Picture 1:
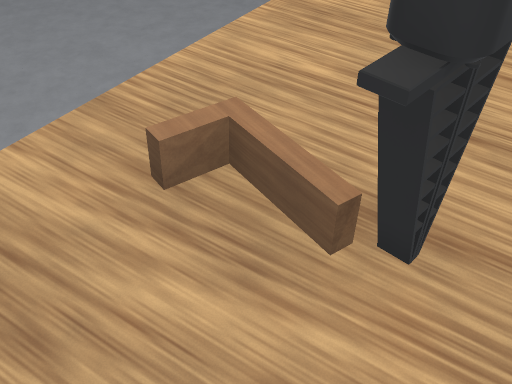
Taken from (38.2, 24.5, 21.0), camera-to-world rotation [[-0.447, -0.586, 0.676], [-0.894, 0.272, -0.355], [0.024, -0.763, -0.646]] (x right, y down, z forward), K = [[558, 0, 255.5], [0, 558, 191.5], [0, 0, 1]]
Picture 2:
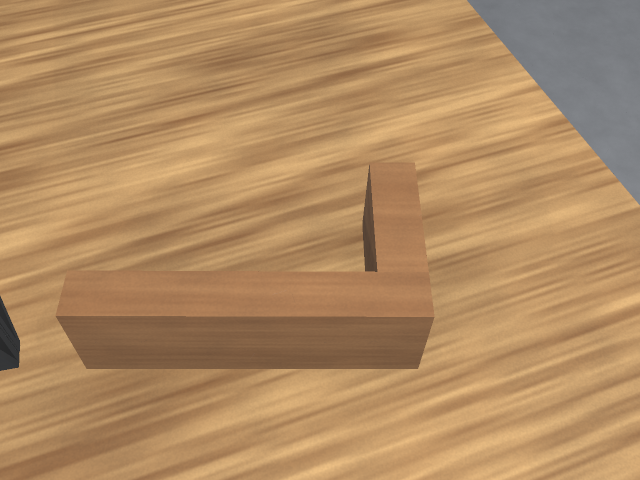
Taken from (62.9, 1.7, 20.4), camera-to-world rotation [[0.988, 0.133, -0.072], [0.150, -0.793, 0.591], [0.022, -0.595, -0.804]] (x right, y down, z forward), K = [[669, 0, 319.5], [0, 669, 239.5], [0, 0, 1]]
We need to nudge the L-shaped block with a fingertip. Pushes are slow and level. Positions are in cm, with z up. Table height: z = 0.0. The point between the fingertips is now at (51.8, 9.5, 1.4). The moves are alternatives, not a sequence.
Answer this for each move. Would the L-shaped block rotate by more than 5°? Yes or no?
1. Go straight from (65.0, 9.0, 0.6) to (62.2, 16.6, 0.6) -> Yes
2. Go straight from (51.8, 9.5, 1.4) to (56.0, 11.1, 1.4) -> No
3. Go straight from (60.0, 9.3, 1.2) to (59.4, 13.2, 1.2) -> Yes
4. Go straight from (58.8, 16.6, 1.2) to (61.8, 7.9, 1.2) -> Yes
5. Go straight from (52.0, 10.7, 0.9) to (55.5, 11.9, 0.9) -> No
